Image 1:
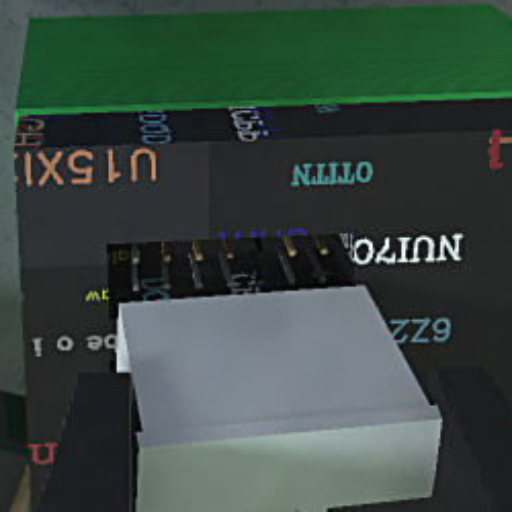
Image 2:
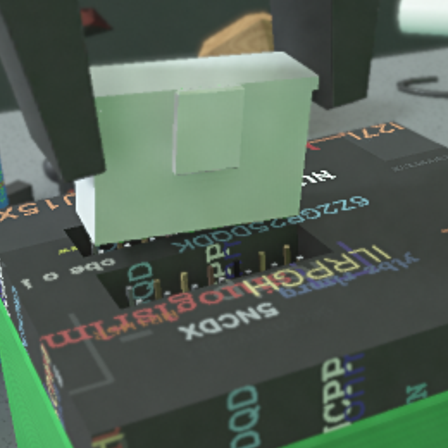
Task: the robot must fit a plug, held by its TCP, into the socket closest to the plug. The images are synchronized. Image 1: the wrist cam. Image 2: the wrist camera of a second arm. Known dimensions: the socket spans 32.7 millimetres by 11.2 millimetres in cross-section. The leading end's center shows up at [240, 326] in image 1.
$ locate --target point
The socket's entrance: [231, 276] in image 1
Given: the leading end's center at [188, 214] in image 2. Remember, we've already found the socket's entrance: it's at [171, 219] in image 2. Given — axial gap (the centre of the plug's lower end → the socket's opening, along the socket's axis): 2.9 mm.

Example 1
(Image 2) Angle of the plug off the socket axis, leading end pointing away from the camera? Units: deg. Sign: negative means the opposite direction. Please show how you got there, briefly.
If it were straight, the plug would be seen about 65° from end-on
It's seen about 62° from end-on
Its rear end leans 65 - 62 = 3° toward the camera, so its leading end points away from the camera
Final answer: 3
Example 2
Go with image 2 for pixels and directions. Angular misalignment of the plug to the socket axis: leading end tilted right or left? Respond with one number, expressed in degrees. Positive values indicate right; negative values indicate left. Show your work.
Leading end at [188, 214]
20 mm back along its center line: [193, 91]
If it were straight, that would be at [177, 89]
The difference has a component of 15.6 px right
At about 6.95 px/mm, that's 15.6 / 6.95 = 2.2 mm
Its rear end leans asin(2.2 / 20) = 6° that way, so its leading end points left
Final answer: -6
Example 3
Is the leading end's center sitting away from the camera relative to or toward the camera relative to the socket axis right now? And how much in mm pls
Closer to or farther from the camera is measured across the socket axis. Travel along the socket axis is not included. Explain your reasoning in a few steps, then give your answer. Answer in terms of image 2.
Image 2: leading end at [188, 214], socket at [171, 219]
Image 1: leading end at [240, 326], socket at [231, 276]
Let g be the gap along the axis, d the offset away from image 2's camera, and s the offset to the right in image 2
s ≈ 2.6 mm
In image 2 it looks 0.5 mm out along the axis: 0.91 g + 0.42 d = 0.5
In image 1 it looks 6.3 mm out along the axis: 0.56 g - 0.69 d + 0.46 s = 6.3
Solving: g = 2.9 mm, d = -5.1 mm
Final answer: toward, 5.1 mm
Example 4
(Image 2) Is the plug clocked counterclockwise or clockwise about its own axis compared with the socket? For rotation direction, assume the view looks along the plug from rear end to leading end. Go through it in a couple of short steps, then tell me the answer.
Across its leading end, its midline runs from [85, 229] to [283, 201]
Matched to the socket, that would run from [86, 230] to [281, 199]
So it's rolled about 2° clockwise
Final answer: clockwise
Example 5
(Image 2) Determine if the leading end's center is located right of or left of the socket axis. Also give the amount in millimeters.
right, 2.6 mm
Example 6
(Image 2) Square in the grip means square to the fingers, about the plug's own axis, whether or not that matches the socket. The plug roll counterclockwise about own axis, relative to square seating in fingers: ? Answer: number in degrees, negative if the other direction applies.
-3
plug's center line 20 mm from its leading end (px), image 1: [283, 451]
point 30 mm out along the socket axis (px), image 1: [276, 442]
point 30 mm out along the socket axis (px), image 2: [154, 33]
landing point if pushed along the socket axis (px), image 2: [189, 231]
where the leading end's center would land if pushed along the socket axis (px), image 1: [237, 313]
